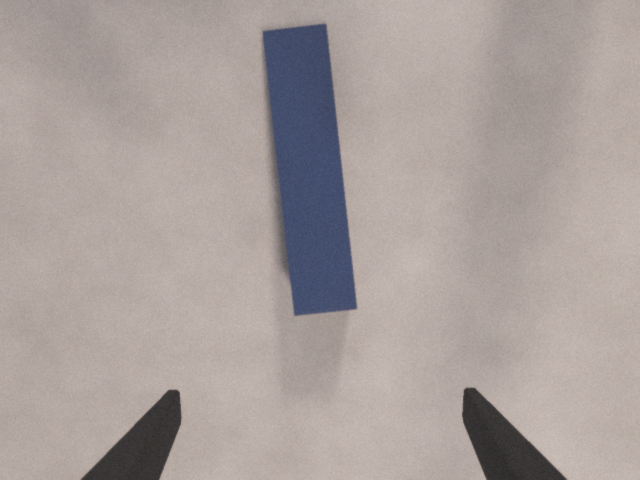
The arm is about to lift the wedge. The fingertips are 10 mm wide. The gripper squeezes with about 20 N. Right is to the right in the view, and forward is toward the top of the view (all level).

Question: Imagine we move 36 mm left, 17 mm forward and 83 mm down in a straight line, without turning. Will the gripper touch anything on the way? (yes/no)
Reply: no
